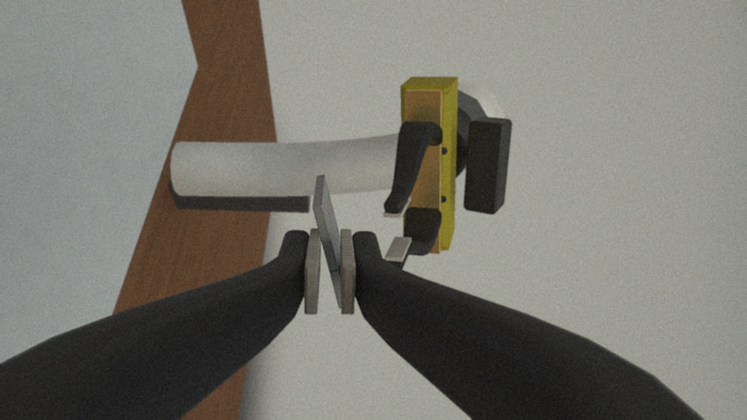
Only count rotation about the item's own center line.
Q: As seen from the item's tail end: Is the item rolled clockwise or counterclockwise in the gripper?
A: Counterclockwise
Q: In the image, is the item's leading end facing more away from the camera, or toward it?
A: Away
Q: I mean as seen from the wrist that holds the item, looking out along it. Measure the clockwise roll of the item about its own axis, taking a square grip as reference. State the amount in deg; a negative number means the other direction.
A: -15
